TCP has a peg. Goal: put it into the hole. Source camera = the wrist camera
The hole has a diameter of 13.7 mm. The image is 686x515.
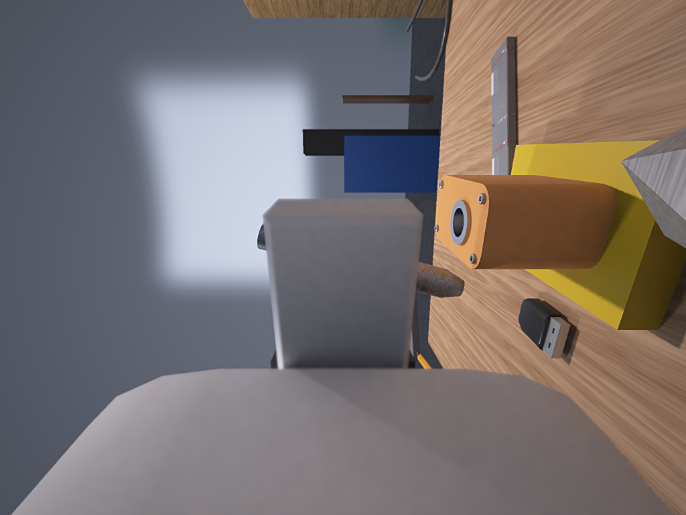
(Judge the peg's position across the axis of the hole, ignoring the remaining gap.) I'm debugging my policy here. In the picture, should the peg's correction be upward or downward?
Upward

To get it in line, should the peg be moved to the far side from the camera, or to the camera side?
To the far side from the camera, 12.5 mm.

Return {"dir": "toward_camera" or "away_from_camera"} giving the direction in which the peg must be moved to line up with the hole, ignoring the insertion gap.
{"dir": "away_from_camera"}

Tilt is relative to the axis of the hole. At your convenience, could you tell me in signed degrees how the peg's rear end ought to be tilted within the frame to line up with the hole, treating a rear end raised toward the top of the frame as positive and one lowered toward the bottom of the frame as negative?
-15.0°

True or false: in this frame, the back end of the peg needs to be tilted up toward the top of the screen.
False

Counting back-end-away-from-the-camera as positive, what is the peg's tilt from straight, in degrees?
2.9 degrees
